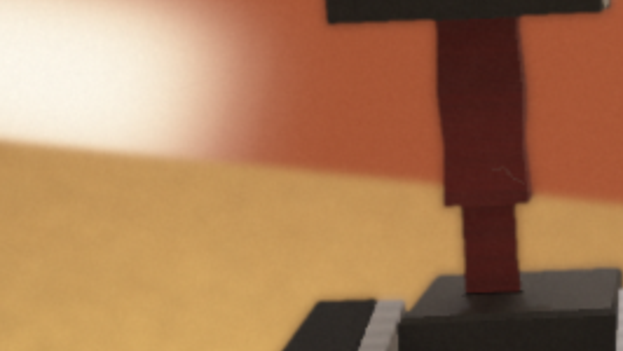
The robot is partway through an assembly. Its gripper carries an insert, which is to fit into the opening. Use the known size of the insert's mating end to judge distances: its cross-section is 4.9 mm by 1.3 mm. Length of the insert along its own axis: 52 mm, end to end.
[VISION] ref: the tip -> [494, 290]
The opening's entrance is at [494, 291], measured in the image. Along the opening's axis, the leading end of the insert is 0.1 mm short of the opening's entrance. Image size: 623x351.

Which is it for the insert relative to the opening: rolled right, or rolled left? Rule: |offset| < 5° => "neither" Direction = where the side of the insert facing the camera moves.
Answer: neither

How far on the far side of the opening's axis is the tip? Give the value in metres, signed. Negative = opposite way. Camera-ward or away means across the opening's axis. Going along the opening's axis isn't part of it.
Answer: 0.000

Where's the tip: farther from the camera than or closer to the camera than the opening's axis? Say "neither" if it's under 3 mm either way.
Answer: neither

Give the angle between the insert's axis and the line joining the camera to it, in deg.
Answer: 76.8°

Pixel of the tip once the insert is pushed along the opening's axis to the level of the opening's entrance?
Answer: [494, 291]

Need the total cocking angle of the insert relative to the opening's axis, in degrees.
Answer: 0.0°
